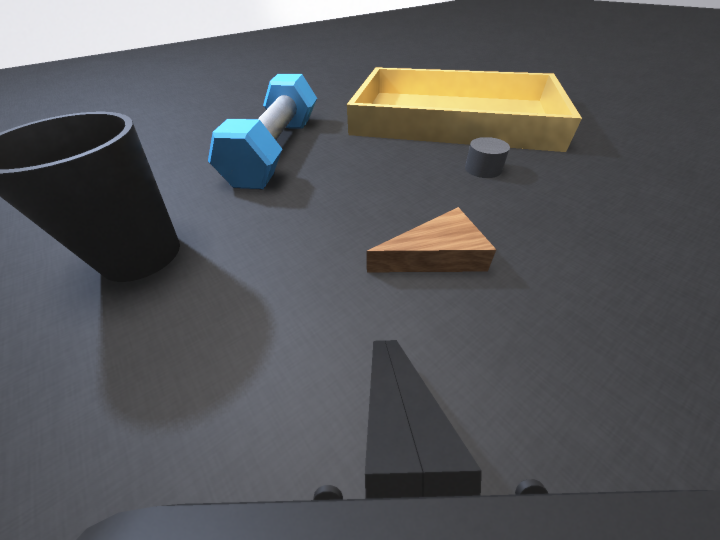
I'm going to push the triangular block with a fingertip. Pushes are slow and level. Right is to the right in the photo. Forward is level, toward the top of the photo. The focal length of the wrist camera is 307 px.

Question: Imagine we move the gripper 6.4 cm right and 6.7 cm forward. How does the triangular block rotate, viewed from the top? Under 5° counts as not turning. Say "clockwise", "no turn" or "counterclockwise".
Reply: counterclockwise

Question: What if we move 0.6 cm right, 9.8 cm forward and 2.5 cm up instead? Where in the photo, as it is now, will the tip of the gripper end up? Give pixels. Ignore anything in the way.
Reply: (386, 191)

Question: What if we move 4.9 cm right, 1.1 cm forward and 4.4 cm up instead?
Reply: (505, 263)
